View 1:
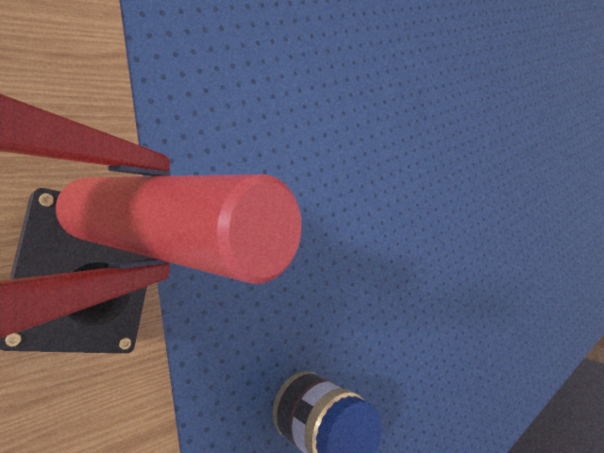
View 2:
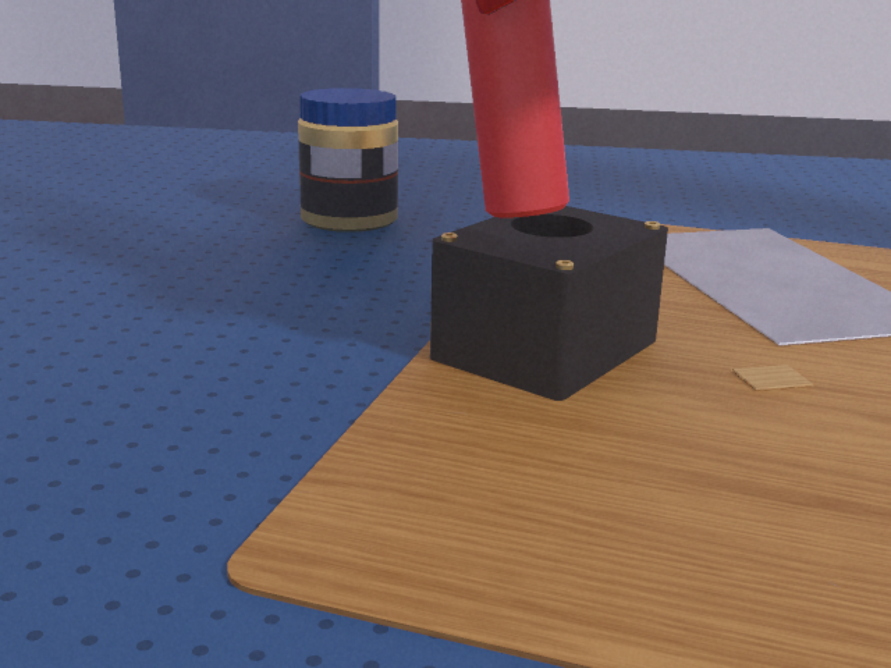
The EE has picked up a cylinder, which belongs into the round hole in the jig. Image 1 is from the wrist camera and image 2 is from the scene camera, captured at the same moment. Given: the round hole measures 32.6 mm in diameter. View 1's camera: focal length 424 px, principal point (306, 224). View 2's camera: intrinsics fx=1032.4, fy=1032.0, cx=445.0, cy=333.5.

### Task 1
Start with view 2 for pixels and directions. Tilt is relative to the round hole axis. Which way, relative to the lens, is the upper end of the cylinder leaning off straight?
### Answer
Away from the lens
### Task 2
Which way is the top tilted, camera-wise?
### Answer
Away from the camera.
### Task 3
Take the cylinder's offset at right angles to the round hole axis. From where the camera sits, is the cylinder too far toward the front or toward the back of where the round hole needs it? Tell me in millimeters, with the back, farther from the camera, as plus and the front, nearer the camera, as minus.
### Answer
-43 mm
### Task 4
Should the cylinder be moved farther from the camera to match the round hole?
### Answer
Yes
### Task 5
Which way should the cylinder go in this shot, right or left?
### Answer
It should go right.
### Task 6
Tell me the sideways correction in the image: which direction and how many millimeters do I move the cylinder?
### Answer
Right, 9 mm
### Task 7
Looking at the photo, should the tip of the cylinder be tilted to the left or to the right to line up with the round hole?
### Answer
To the left.
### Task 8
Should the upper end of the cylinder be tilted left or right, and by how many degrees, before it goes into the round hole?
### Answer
Right, 9 degrees
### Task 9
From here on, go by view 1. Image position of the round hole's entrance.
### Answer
(97, 293)
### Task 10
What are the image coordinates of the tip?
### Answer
(89, 208)
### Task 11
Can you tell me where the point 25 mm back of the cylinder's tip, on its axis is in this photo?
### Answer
(110, 211)
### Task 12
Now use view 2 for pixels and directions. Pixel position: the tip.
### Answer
(527, 210)
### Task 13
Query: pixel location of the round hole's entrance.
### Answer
(551, 225)
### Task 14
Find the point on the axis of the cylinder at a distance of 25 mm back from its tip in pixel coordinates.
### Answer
(520, 138)
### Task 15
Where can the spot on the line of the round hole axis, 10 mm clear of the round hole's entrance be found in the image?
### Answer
(553, 200)
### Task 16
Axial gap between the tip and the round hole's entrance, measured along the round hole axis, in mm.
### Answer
17 mm
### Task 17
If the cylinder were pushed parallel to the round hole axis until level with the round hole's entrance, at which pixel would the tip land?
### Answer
(525, 257)
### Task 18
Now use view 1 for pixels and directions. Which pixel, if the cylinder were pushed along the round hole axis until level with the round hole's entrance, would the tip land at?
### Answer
(83, 209)
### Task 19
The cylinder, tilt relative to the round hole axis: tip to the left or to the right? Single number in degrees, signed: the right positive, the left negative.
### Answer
-11
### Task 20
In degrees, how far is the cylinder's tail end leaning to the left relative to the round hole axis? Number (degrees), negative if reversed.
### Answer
-11
